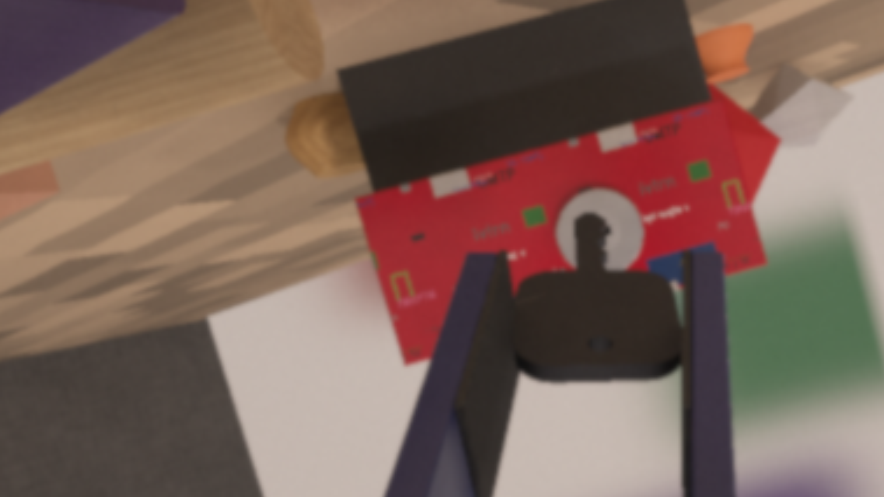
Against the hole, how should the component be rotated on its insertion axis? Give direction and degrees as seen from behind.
Anticlockwise 17°
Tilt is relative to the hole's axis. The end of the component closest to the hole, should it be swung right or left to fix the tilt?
It should be swung right.
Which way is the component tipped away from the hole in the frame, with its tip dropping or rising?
rising
